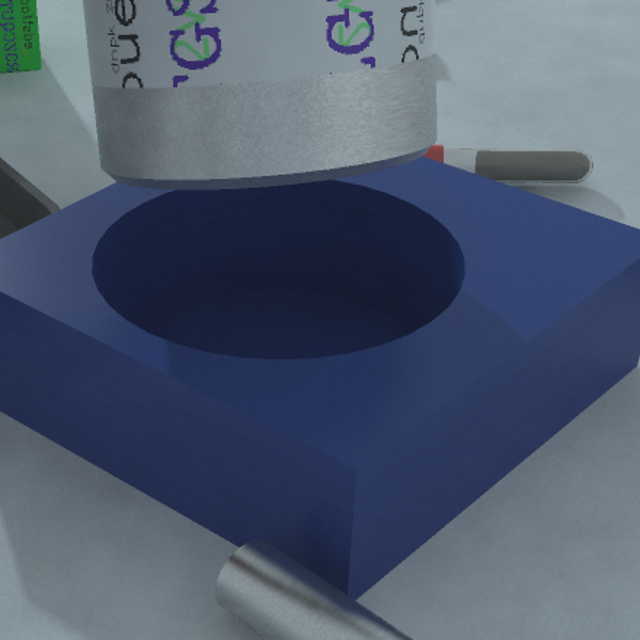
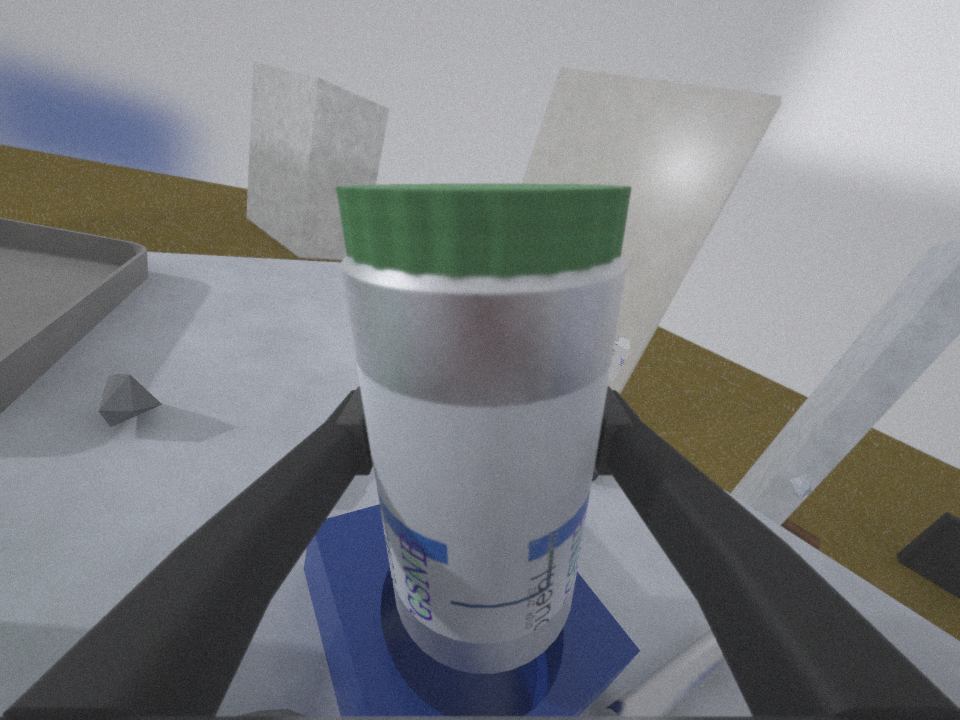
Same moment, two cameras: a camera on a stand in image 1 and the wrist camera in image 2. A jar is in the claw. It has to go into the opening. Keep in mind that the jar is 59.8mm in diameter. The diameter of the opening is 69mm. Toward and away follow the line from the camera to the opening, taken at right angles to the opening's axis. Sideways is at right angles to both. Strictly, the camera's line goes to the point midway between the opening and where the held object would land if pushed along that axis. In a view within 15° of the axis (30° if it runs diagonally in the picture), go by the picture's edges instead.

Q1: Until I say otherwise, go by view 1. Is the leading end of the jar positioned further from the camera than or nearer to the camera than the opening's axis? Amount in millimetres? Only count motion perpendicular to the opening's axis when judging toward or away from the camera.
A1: 2.1 mm further
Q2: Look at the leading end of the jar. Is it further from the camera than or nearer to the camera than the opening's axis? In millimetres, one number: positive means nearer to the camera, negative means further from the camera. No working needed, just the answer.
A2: -2.1
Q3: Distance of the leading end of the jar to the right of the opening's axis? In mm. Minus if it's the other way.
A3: -2.1
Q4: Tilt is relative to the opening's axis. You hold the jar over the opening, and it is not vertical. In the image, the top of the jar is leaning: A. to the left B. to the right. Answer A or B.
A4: A
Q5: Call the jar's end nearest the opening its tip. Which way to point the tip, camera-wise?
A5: Away from the camera.
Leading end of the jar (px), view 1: (267, 161)
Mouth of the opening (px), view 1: (276, 258)
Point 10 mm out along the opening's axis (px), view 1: (278, 208)
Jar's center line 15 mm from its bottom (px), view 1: (262, 74)
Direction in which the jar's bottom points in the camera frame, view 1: [0.09, 0.92, 0.38]
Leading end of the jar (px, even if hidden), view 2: (483, 574)
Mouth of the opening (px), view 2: (475, 602)
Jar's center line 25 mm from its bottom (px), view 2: (483, 522)
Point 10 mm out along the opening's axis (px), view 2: (483, 586)
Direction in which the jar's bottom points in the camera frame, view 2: [0.00, 0.90, 0.44]
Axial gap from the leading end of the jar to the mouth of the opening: 18.1 mm
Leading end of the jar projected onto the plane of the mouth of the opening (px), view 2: (468, 605)
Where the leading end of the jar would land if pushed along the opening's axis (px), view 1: (265, 252)
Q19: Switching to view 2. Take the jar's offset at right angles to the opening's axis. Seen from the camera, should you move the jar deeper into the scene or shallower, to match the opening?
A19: Deeper
